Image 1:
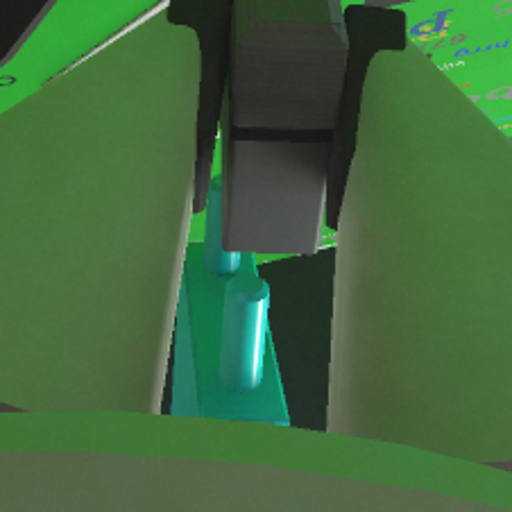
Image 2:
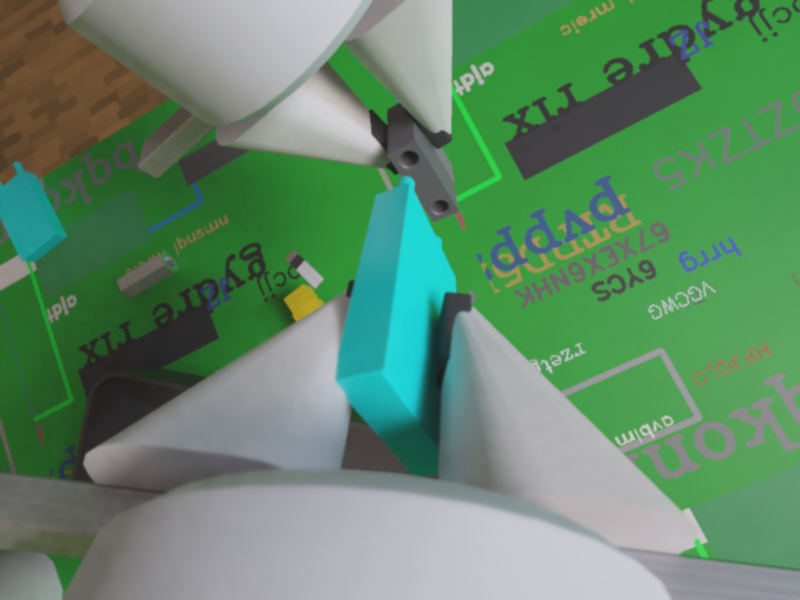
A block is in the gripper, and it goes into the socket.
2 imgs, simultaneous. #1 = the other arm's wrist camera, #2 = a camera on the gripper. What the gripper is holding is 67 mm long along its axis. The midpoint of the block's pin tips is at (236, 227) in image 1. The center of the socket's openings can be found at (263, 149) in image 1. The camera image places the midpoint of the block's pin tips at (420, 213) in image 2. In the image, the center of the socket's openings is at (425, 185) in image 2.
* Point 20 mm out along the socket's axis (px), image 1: (249, 286)
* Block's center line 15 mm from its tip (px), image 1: (227, 341)
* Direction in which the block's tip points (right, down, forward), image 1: [0.08, -0.93, -0.36]
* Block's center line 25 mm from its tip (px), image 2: (415, 270)
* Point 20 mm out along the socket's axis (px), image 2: (429, 234)
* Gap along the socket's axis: 10.8 mm
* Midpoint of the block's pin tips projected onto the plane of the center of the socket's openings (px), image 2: (418, 187)
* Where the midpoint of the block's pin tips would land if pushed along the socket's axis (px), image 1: (243, 149)
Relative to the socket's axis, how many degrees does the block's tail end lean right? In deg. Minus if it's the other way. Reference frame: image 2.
-5
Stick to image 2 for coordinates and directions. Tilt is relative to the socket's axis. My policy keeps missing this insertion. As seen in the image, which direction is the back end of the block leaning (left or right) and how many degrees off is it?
Left, 5 degrees
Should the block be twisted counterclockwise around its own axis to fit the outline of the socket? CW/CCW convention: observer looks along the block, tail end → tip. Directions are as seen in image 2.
Yes
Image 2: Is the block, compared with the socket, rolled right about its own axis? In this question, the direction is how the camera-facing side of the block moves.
Yes
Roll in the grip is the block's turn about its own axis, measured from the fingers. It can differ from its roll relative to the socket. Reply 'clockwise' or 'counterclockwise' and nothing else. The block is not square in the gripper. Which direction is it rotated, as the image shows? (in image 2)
counterclockwise
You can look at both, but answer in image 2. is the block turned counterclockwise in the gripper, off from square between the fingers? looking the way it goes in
yes
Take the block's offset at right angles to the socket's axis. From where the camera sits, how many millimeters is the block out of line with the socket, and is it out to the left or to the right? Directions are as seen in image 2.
1.9 mm, to the left
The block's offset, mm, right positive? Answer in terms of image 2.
-1.9 mm
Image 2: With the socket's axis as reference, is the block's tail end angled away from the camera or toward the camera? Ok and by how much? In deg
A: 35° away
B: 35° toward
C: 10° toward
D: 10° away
C
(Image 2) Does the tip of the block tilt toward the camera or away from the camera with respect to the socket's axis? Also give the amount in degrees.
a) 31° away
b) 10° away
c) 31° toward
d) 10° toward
b
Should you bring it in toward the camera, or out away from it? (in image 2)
In toward the camera
